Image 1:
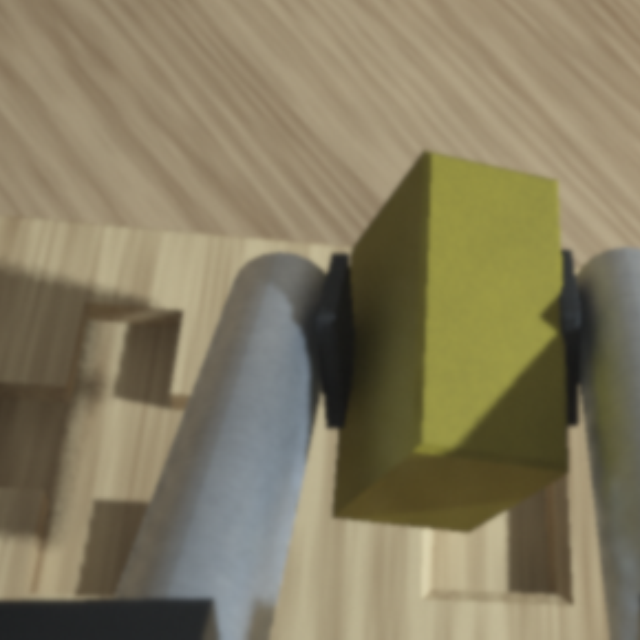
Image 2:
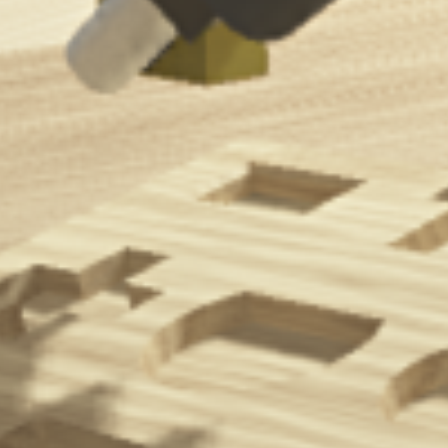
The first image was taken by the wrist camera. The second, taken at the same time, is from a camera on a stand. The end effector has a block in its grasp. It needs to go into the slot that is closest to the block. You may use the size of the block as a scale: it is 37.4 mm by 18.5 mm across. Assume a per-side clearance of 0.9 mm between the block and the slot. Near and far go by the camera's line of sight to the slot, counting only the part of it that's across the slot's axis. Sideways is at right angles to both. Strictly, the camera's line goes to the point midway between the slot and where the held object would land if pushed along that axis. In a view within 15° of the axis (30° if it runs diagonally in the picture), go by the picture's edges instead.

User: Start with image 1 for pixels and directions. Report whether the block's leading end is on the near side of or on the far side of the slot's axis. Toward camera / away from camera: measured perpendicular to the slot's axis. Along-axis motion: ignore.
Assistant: Near side
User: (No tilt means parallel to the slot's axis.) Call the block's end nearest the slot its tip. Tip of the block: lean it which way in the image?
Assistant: Right
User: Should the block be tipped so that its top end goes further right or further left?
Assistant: left
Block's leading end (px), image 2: (183, 74)
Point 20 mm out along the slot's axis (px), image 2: (256, 113)
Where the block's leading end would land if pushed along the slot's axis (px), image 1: (372, 470)
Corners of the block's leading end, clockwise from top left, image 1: (354, 256), (464, 277), (460, 527), (336, 513)
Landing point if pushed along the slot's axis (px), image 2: (216, 221)
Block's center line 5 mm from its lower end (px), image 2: (182, 52)
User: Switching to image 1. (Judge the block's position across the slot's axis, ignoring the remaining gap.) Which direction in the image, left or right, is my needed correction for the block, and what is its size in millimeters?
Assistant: Right, 18 mm
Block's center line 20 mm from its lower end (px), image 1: (460, 332)
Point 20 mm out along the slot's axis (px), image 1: (523, 423)
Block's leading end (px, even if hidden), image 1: (405, 385)
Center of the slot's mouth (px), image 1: (496, 464)
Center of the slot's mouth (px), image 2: (272, 188)
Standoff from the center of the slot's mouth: 38 mm
